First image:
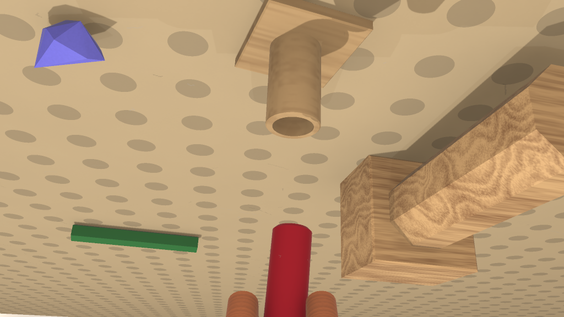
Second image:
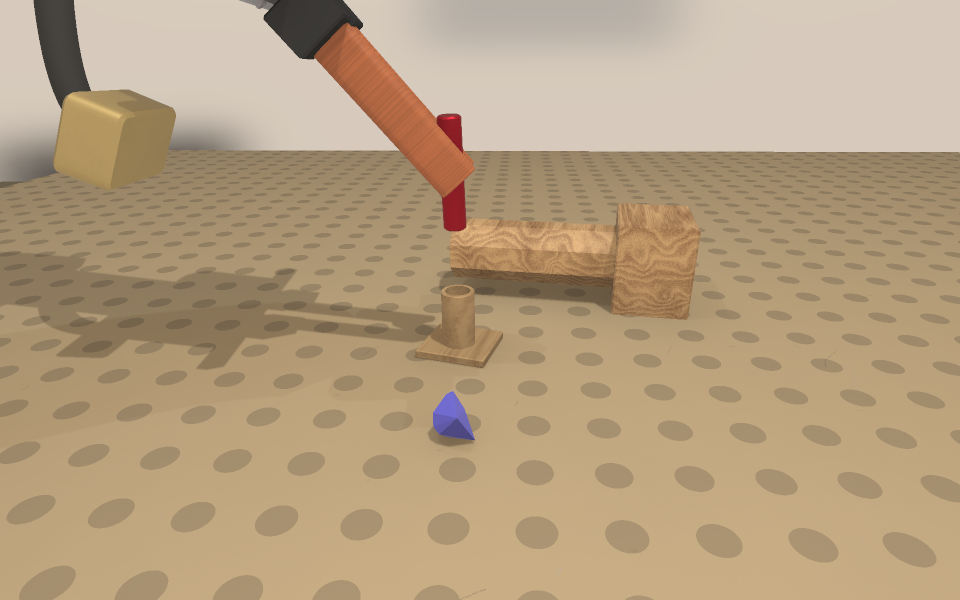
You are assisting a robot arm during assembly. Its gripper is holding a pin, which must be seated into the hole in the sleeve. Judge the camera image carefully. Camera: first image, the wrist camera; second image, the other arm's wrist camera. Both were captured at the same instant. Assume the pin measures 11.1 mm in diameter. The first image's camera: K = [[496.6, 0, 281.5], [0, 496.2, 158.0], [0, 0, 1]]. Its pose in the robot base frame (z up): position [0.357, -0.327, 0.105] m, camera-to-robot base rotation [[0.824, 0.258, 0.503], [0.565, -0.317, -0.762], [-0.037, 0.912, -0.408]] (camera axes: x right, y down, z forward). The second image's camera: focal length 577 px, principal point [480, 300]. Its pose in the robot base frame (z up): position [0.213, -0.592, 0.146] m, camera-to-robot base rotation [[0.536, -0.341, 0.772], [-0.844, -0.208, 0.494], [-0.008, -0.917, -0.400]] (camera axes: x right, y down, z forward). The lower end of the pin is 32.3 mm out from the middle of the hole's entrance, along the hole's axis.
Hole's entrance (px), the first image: [293, 126]
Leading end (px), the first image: [292, 228]
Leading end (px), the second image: [455, 228]
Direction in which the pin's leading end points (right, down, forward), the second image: [0.04, 0.89, 0.45]
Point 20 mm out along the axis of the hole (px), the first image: [291, 187]
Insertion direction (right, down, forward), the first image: [0.04, -0.91, 0.41]
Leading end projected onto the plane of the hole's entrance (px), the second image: [456, 289]
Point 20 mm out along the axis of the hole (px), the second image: [456, 252]
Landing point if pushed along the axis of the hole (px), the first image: [295, 126]
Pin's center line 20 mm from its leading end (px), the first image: [286, 301]
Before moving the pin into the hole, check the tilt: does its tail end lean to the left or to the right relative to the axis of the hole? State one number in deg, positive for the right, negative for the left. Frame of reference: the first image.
-3.0
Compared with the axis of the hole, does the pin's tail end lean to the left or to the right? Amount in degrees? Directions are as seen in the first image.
Left, 3.0°
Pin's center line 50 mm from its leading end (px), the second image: [449, 121]
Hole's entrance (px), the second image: [457, 290]
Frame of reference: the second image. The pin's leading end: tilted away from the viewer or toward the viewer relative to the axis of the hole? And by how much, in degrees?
Away, 3.0°
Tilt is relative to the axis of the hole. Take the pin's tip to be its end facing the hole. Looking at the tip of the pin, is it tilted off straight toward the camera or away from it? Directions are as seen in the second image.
Away
